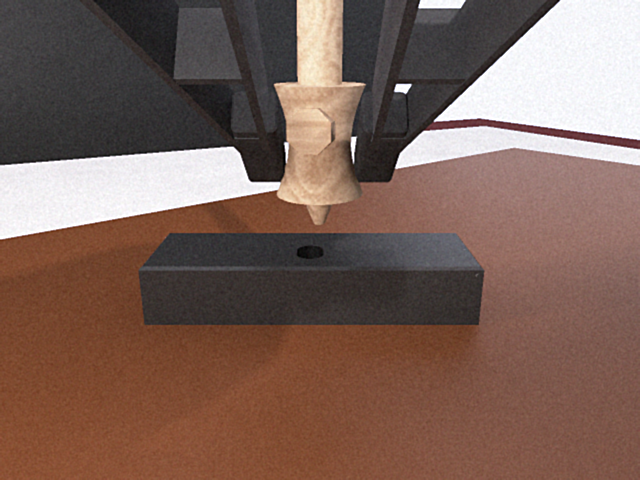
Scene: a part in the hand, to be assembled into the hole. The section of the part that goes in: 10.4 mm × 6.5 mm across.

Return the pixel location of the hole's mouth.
x=310, y=252
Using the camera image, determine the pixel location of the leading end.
x=319, y=222
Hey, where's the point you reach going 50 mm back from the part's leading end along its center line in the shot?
x=319, y=33
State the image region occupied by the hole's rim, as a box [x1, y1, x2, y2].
[296, 245, 323, 258]
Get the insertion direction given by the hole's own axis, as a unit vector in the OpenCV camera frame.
[0.00, 0.95, 0.32]
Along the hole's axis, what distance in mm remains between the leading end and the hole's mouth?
12 mm
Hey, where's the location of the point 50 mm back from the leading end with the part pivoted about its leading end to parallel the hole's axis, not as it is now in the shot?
x=319, y=33
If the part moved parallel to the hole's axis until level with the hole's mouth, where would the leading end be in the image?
x=319, y=262
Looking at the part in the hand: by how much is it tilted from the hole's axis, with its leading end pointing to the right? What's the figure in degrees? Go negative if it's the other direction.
0.0
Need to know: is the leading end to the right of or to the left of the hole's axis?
Right
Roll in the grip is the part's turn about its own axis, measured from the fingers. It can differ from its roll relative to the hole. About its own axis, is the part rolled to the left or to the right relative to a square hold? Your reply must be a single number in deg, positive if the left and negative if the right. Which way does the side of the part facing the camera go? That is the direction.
12.1
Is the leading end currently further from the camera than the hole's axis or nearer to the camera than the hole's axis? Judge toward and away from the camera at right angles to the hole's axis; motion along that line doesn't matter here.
Nearer
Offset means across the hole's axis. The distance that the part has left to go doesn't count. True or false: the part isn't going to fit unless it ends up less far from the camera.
False
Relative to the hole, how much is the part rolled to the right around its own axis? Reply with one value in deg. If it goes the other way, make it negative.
-12.1
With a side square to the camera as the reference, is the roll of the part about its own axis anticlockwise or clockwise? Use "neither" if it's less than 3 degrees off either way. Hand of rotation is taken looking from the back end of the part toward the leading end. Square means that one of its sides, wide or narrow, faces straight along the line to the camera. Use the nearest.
Clockwise
